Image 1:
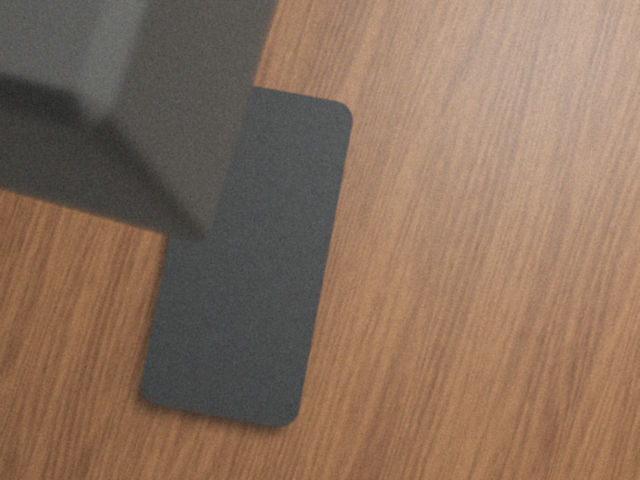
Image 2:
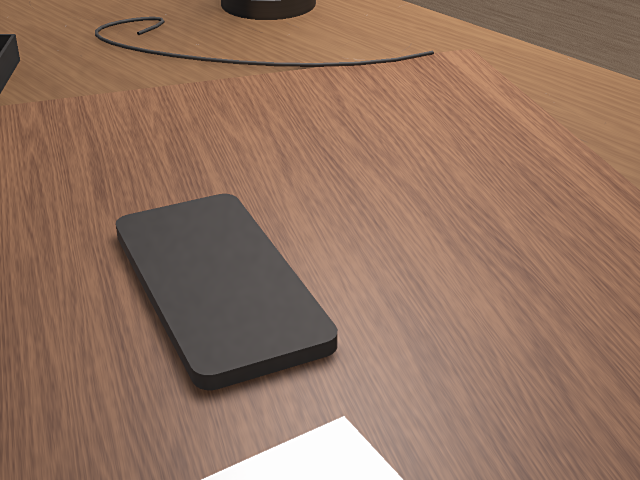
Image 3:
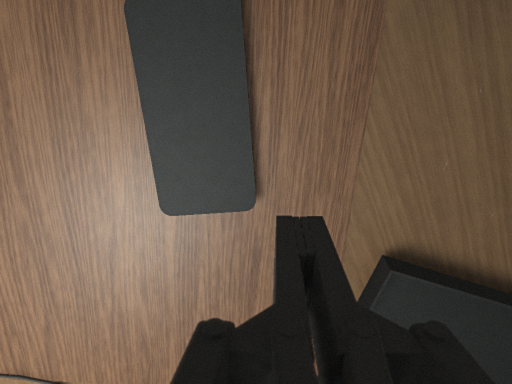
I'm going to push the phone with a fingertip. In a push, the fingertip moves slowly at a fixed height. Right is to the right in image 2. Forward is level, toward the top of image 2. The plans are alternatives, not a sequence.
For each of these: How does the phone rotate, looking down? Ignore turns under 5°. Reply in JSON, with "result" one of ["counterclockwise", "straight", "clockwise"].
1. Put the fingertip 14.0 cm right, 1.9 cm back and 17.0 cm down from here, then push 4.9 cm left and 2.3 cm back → {"result": "clockwise"}
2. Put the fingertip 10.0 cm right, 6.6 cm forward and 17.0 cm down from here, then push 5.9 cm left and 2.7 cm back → {"result": "counterclockwise"}
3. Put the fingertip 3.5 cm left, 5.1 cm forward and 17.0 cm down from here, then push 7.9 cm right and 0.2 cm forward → {"result": "clockwise"}
